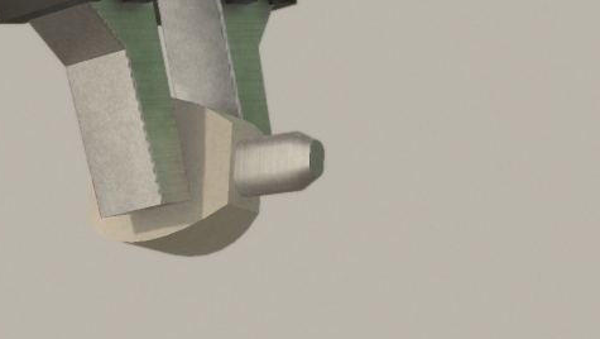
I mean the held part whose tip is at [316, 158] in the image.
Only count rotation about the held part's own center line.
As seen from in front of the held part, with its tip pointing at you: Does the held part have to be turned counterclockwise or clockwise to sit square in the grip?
Counterclockwise
